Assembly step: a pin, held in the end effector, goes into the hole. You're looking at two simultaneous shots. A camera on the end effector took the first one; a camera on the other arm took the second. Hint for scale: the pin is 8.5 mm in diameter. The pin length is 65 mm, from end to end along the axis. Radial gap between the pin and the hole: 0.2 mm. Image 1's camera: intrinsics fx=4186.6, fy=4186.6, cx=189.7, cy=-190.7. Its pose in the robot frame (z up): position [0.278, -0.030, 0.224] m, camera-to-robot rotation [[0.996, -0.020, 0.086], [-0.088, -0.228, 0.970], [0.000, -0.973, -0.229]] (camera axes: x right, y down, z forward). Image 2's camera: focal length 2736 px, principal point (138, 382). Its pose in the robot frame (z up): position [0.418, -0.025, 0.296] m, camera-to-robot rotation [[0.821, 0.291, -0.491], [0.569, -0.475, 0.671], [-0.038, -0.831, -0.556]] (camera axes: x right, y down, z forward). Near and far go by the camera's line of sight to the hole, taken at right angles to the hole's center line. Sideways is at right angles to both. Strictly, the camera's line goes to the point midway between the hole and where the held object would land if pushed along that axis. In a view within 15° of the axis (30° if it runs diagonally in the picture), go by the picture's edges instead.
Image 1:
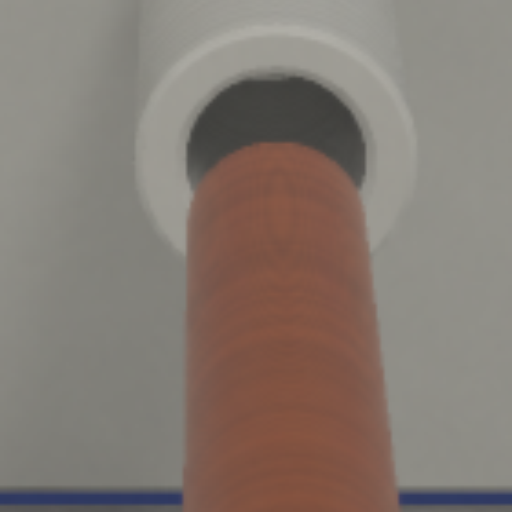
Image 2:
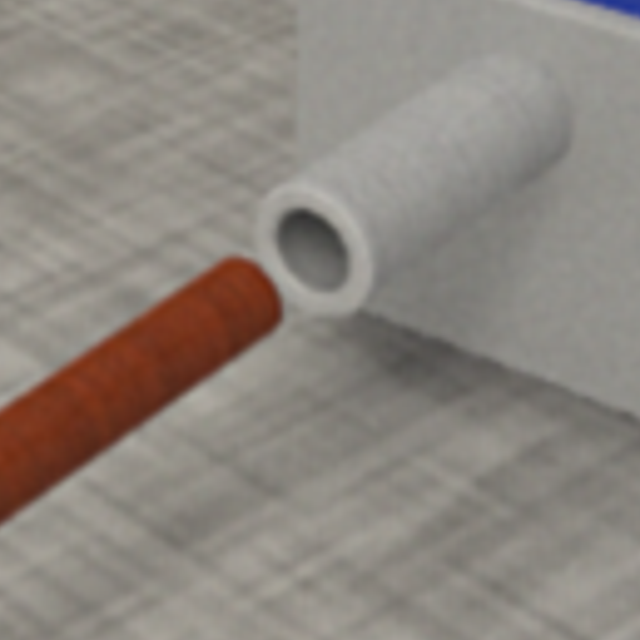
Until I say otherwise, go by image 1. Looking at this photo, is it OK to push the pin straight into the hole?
Yes. It's lined up and straight, so slide it straight in.
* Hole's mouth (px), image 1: (276, 163)
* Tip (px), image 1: (276, 227)
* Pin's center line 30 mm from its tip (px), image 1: (289, 471)
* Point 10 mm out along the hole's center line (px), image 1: (280, 229)
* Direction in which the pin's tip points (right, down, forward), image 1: [0.00, -0.23, 0.97]
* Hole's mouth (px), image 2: (309, 253)
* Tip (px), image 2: (247, 296)
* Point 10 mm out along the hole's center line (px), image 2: (245, 298)
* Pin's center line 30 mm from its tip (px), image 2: (33, 444)
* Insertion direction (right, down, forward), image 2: [0.64, -0.45, 0.63]
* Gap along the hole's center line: 9.5 mm
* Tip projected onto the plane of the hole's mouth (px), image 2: (308, 254)
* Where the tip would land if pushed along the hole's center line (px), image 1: (272, 165)

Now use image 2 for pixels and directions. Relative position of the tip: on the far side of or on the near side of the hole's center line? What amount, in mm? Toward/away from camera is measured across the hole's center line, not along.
Far side, 0.2 mm
